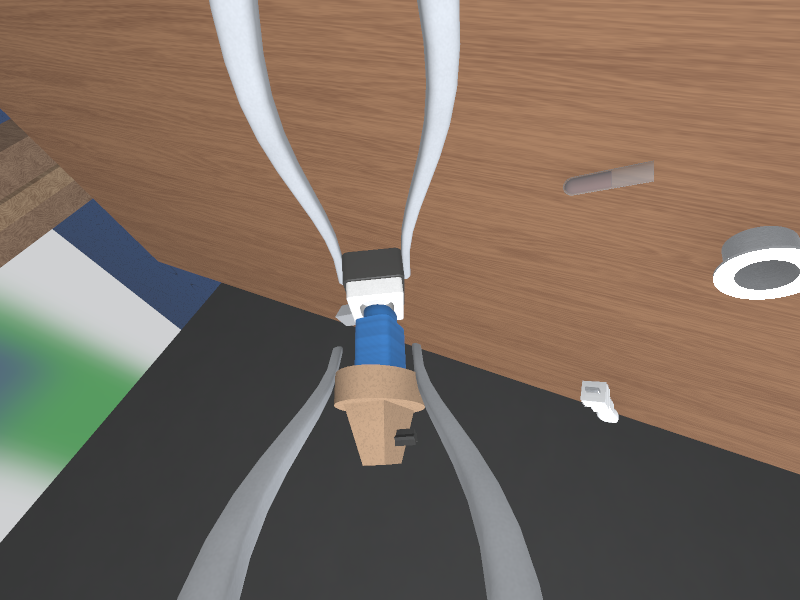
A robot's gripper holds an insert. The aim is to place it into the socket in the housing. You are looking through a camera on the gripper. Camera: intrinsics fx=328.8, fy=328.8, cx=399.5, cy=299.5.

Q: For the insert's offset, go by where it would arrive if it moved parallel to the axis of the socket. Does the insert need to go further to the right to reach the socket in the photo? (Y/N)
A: N

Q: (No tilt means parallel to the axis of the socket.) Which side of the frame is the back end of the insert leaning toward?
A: Left

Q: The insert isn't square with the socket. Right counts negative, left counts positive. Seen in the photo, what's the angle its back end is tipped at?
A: 4°

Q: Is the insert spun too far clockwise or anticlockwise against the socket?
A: anticlockwise

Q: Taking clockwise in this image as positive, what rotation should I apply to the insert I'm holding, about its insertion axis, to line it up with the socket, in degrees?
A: +19°

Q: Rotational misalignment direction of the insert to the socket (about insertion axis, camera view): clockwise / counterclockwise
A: counterclockwise

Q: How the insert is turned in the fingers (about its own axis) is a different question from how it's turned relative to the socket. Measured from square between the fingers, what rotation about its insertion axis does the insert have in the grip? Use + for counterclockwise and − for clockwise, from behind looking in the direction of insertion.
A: 19°

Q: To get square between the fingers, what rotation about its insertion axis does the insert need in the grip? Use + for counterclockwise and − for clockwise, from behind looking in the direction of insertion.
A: -19°

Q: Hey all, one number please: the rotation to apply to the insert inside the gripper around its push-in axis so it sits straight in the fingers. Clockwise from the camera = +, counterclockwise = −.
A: 19°
